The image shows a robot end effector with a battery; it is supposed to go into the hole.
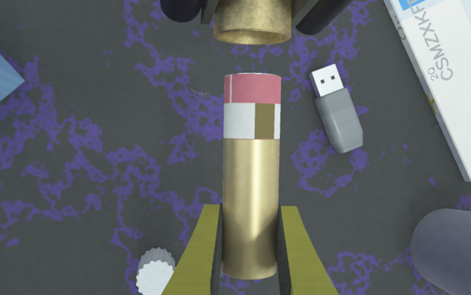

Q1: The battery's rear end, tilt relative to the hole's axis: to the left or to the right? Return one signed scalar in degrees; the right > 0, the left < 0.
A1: 0
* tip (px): (252, 75)
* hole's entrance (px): (252, 38)
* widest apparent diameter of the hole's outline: 63 px
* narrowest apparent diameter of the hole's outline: 12 px
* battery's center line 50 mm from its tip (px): (249, 270)
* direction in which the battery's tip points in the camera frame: [0.02, -1.00, -0.06]
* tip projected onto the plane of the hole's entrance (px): (253, 35)
